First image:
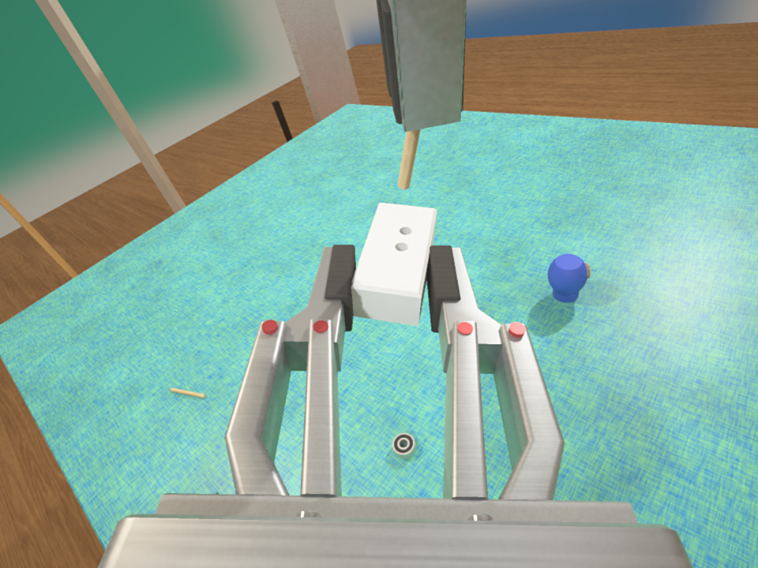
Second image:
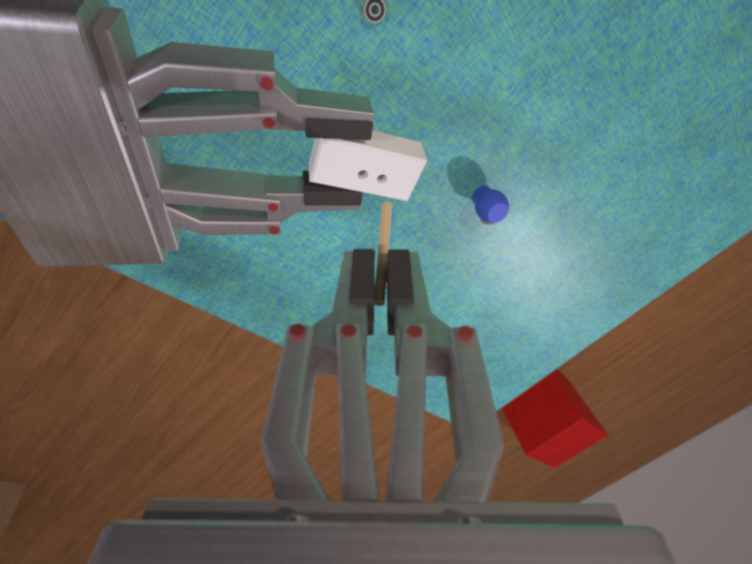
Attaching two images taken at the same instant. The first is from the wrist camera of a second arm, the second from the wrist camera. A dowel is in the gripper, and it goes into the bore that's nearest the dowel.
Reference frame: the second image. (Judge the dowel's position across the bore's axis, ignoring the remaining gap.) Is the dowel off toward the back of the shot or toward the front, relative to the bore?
Toward the front
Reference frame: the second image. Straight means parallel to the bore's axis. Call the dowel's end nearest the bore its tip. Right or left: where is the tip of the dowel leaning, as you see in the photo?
right
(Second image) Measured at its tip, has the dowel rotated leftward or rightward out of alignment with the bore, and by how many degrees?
Rightward, 11°
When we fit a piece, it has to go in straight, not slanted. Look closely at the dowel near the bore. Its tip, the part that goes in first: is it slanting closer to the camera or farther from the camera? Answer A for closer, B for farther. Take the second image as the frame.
A
